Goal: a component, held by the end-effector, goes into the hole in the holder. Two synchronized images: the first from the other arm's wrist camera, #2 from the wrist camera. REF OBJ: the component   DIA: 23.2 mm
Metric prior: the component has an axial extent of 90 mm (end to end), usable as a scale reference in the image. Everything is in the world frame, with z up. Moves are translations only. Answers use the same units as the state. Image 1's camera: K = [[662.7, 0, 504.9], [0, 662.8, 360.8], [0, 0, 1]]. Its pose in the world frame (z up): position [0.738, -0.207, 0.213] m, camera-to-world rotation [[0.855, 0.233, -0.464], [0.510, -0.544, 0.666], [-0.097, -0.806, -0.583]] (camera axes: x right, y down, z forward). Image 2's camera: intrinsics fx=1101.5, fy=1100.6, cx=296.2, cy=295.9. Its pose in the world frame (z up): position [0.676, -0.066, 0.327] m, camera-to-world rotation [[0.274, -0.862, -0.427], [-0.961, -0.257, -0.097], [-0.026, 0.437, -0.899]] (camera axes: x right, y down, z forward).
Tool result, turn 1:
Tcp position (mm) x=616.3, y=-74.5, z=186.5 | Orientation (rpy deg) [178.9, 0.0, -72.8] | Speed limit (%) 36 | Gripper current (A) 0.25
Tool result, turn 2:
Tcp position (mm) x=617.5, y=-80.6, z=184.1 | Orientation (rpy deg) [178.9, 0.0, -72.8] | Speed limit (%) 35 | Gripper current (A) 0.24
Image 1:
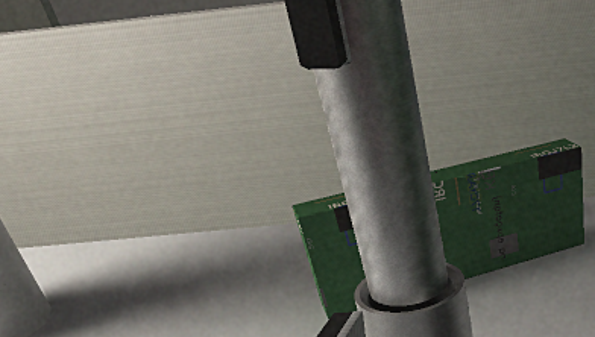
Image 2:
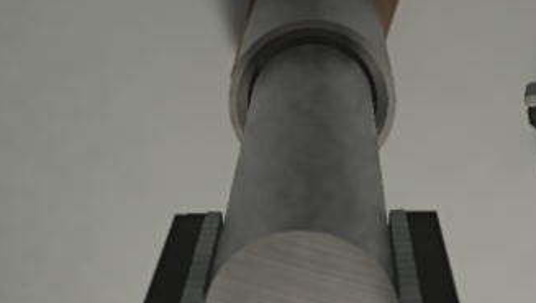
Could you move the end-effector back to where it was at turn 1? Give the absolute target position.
x=616.3, y=-74.5, z=186.5
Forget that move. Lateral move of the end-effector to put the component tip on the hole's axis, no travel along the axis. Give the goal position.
x=617.5, y=-80.6, z=184.1
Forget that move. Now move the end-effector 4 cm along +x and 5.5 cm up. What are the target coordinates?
x=657.5, y=-80.6, z=239.1
